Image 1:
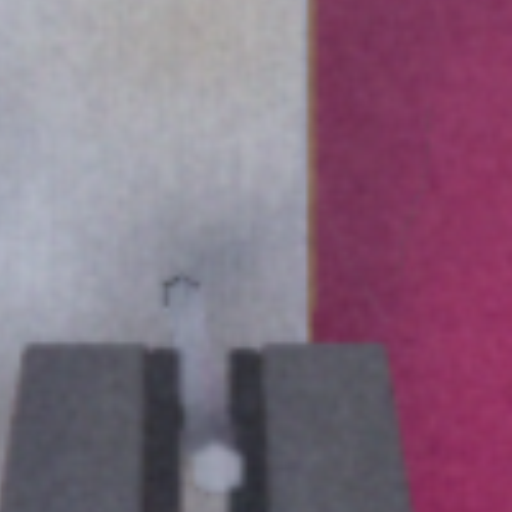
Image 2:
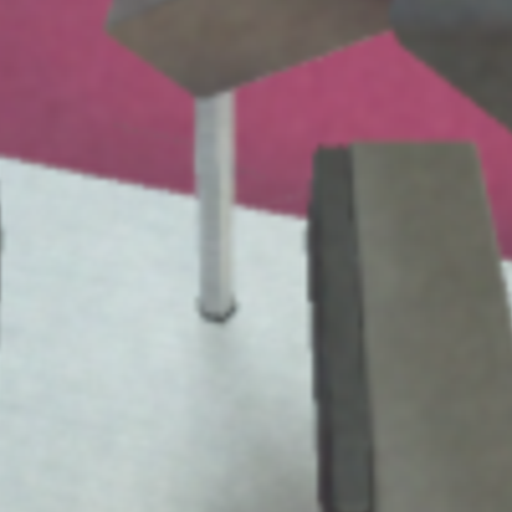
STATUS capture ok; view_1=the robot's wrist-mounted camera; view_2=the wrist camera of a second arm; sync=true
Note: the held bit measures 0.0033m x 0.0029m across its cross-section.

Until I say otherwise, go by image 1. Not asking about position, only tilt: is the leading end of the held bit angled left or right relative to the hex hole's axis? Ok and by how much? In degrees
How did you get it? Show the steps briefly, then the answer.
Leading end at (182, 296)
50 mm back along its center line: (201, 399)
If it were straight, that would be at (173, 399)
The difference has a component of 27.9 px right
At about 14.49 px/mm, that's 27.9 / 14.49 = 1.9 mm
Its rear end leans asin(1.9 / 50) = 2° that way, so its leading end points left
=> left, 2°
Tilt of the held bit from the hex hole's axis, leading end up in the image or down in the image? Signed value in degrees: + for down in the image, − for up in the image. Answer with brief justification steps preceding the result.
Leading end at (182, 296)
50 mm back along its center line: (201, 399)
If it were straight, that would be at (173, 399)
The difference has a component of 0.4 px up in the image
At about 14.2 px/mm, that's 0.4 / 14.2 = 0.0 mm
Its rear end leans asin(0.0 / 50) = 0° that way
=> 0
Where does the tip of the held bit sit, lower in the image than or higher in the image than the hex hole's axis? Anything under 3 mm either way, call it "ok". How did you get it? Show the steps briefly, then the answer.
Leading end at (182, 296), hex hole at (180, 296)
Gap along the axis ≈ 0.2 mm
Pushed straight in, it lands at (182, 295)
Its miss has a component of 1.2 px up in the image
Scale that way ≈ 10.43 px/mm
Offset = 1.2 / 10.43 = 0.1 mm
=> ok
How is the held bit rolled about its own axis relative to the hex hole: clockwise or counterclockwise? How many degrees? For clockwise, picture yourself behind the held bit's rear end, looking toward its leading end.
Unclear from this view: probably between 5° clockwise and 30° counterclockwise. I'd look again from closer, or from another side.
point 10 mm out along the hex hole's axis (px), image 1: (179, 312)
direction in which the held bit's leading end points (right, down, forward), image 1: [-0.04, -0.15, 0.99]
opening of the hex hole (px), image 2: (217, 305)
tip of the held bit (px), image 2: (216, 303)
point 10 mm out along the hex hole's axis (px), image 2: (215, 254)
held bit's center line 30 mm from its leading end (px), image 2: (213, 121)
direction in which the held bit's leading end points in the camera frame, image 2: [0.04, 0.59, 0.80]
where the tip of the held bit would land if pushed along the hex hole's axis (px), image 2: (216, 304)
